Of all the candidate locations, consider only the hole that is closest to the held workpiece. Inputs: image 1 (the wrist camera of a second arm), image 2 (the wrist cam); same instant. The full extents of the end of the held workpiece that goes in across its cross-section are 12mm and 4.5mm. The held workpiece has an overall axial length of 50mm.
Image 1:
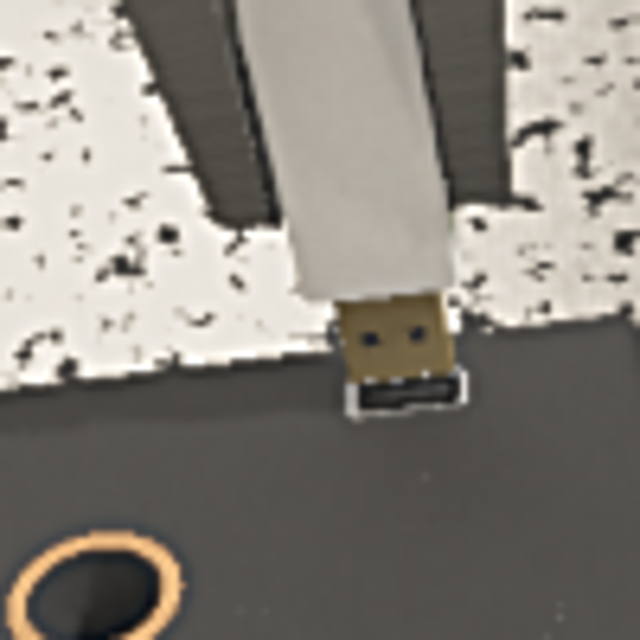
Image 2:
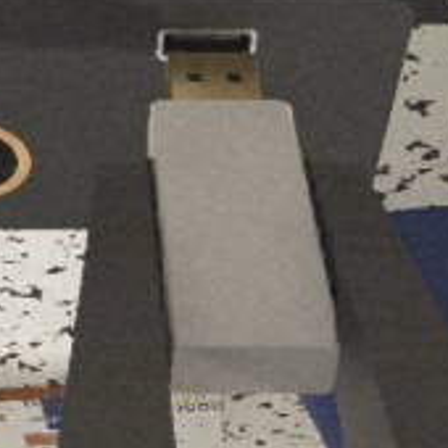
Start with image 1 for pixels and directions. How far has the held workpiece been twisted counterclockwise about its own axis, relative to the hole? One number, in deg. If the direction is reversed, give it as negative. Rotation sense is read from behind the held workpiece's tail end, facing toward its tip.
-1
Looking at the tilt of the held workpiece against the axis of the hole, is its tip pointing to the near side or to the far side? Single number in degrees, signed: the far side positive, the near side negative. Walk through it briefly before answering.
If it were straight, the held workpiece would be seen about 49° from end-on
It's seen about 57° from end-on
Its tail end leans 57 - 49 = 8° to the far side, so its tip points to the near side
Final answer: -8
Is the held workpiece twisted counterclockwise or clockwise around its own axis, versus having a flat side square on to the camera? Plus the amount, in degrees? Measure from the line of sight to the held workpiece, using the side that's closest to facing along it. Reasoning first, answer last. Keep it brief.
Across its tip, its midline runs from x=351, y=374 to x=454, y=362
Square to the camera, that would run from x=351, y=378 to x=454, y=358
So it's rolled about 8° clockwise
Final answer: 8° clockwise
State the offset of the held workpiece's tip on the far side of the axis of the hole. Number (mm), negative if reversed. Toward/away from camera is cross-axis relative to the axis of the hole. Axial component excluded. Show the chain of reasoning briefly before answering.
Image 1: tip at x=403, y=368, hole at x=407, y=393
Image 2: tip at x=209, y=63, hole at x=206, y=45
Let g be the gap along the axis, d the offset away from image 1's camera, and s the offset to the right in image 1
s ≈ 0.1 mm
In image 1 it looks 2.9 mm out along the axis: 0.75 g + 0.66 d = 2.9
In image 2 it looks 2.6 mm out along the axis: 0.74 g - 0.68 d - 0.01 s = 2.6
Solving: g = 3.7 mm, d = 0.2 mm
Final answer: 0.2
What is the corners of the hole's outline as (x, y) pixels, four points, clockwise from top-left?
x=354, y=385, x=460, y=372, x=461, y=401, x=354, y=414
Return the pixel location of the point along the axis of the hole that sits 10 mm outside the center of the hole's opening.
x=391, y=327
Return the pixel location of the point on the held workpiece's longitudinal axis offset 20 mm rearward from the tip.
x=370, y=215
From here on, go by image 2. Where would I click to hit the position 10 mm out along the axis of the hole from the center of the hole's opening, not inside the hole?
x=212, y=99
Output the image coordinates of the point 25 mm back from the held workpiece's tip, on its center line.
x=228, y=194
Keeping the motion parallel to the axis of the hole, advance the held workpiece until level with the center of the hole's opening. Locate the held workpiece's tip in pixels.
x=207, y=44
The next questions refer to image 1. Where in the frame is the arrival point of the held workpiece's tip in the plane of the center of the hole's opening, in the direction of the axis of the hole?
x=408, y=392
